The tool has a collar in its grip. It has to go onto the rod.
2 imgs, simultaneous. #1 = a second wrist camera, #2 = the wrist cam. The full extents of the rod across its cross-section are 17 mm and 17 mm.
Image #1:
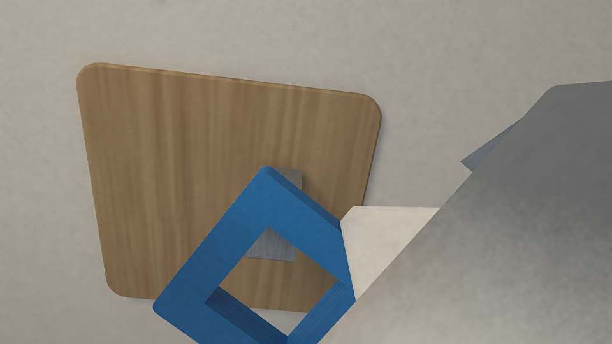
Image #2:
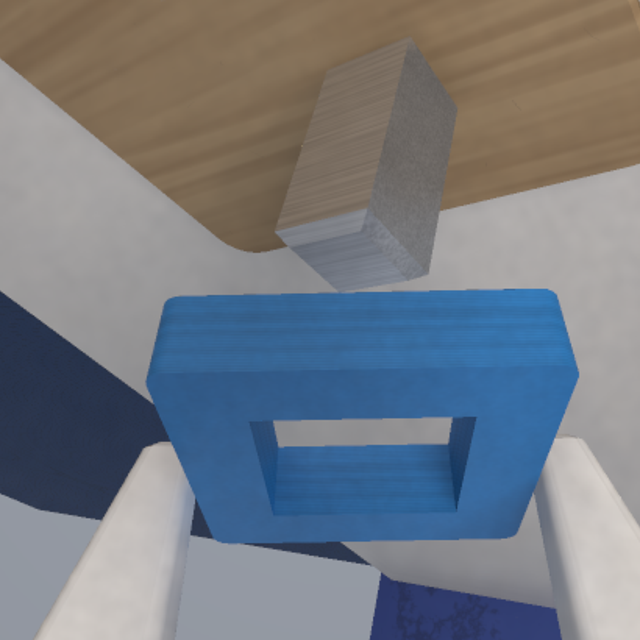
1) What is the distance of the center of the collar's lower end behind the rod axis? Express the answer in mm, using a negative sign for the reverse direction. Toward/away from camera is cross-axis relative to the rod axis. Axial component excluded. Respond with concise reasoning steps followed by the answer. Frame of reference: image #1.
Image #1: leading end at (280, 276), rod at (271, 243)
Image #2: leading end at (362, 399), rod at (349, 264)
Let g be the gap along the axis, d the offset away from image #1's camera, and s the offset to the right in image #1
s ≈ 3.4 mm
In image #1 it looks 8.4 mm out along the axis: 0.61 g + 0.79 d - 0.02 s = 8.4
In image #2 it looks 16.9 mm out along the axis: 0.85 g + 0.35 d + 0.39 s = 16.9
Solving: g = 20.4 mm, d = -5.0 mm
Answer: -5.0

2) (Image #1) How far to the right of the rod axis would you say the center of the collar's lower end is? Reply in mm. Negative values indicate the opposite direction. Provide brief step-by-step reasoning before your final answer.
Leading end at (280, 276), rod at (271, 243)
Gap along the axis ≈ 20.3 mm
Pushed straight on, it lands at (283, 231)
Its miss has a component of 10.9 px to the right
Scale that way ≈ 3.18 px/mm
Offset = 10.9 / 3.18 = 3.4 mm
Answer: 3.4

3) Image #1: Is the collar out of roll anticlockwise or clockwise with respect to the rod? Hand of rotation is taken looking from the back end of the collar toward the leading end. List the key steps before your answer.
Across its leading end, its midline runs from (213, 226) to (343, 324)
Matched to the rod, that would run from (197, 267) to (361, 286)
So it's rolled about 32° clockwise
Answer: Clockwise

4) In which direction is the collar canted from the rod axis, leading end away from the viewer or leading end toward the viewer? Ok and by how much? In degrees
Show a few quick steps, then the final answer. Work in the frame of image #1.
Leading end at (280, 276)
10 mm back along its center line: (277, 295)
If it were straight, that would be at (277, 305)
The difference has a component of 8.7 px toward the viewer
At about 3.09 px/mm, that's 8.7 / 3.09 = 2.8 mm
Its back end leans asin(2.8 / 10) = 16° that way, so its leading end points away from the viewer
Answer: Away, 16°

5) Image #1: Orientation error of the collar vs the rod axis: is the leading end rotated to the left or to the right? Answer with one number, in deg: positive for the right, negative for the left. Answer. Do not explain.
2

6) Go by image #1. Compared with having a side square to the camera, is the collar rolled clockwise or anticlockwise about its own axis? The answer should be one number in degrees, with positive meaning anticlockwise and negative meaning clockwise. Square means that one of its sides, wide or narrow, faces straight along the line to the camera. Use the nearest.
-30
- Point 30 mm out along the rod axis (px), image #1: (262, 318)
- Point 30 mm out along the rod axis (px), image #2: (299, 461)
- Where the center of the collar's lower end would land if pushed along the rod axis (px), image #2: (389, 271)
